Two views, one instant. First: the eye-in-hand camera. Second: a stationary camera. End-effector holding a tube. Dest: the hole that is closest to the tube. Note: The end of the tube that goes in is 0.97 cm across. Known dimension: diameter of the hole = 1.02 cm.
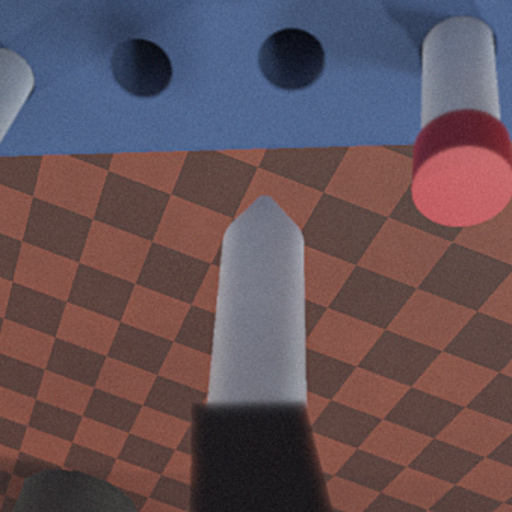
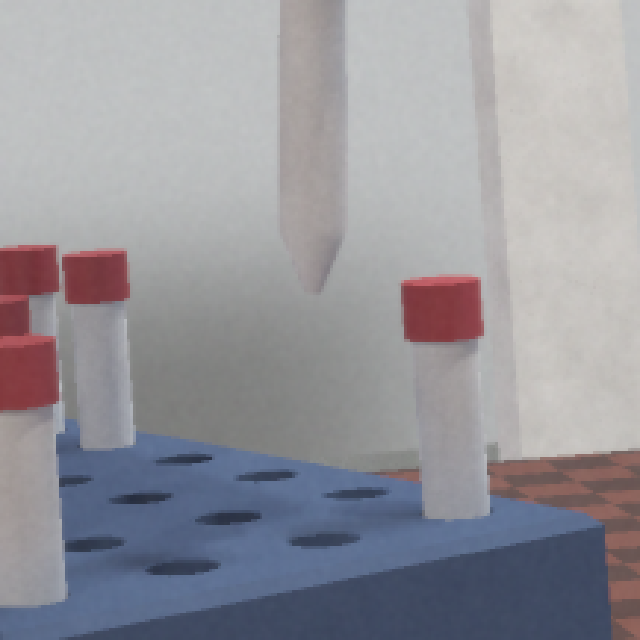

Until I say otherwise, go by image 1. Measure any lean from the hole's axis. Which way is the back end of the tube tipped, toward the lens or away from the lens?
Toward the lens
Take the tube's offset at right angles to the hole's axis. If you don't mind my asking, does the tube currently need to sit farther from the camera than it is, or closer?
closer
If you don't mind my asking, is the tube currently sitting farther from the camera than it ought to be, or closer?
farther
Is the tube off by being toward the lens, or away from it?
Away from the lens, 1 mm.
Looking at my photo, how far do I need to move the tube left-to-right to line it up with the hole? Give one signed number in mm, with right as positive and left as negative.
-1 mm
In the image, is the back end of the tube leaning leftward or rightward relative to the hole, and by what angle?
Rightward, 6°
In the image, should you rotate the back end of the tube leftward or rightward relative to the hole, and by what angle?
Leftward, 6°
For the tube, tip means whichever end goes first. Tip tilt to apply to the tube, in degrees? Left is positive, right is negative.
-6°
